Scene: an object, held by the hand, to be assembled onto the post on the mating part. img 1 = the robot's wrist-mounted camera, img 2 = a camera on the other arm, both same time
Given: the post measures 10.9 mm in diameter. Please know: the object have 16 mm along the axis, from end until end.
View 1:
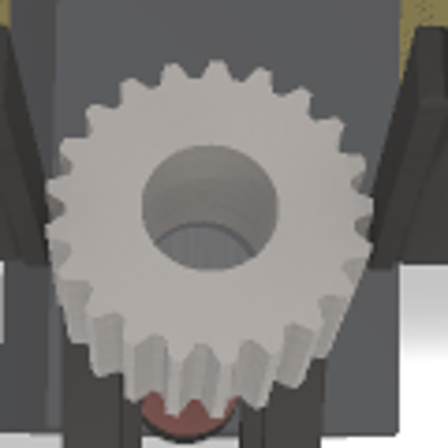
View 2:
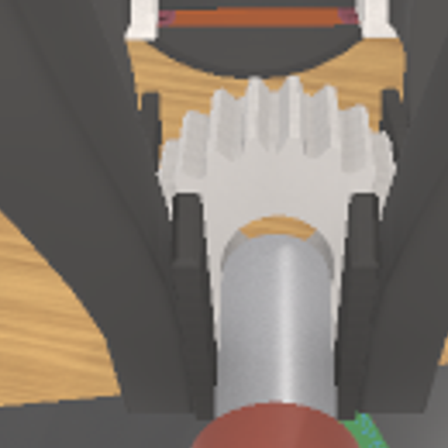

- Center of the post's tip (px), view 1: [199, 281]
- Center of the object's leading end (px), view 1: [202, 277]
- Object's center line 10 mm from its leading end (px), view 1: [206, 236]
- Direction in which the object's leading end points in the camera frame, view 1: [0.00, 0.32, 0.95]
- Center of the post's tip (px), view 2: [275, 280]
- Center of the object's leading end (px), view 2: [277, 268]
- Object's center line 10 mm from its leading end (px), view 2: [278, 224]
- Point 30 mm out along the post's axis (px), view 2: [275, 127]
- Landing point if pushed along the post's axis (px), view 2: [277, 280]
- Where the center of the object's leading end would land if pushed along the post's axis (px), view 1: [201, 282]
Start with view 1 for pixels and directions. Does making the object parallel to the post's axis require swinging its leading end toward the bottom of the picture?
No
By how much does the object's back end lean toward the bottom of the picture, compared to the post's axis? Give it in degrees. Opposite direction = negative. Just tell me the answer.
-8
